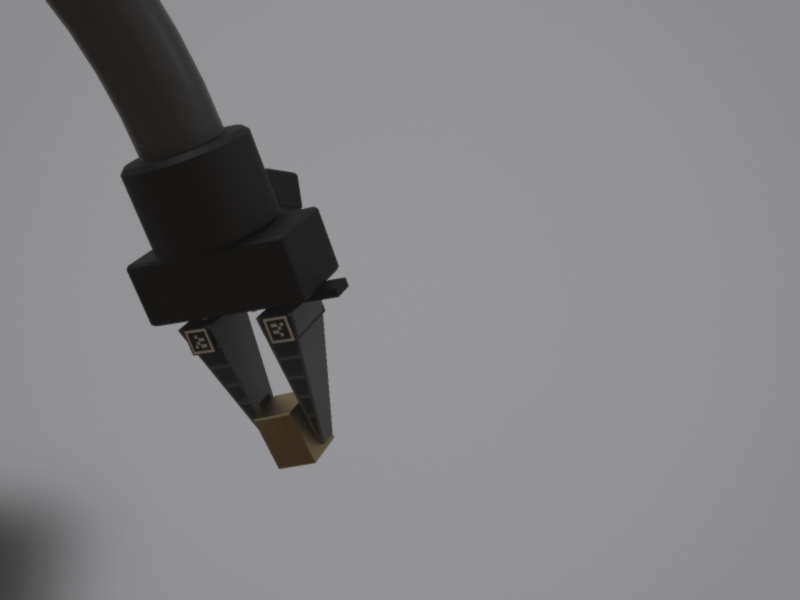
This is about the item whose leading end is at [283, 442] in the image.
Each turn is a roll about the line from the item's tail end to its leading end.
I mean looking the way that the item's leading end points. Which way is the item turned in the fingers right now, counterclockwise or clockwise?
clockwise
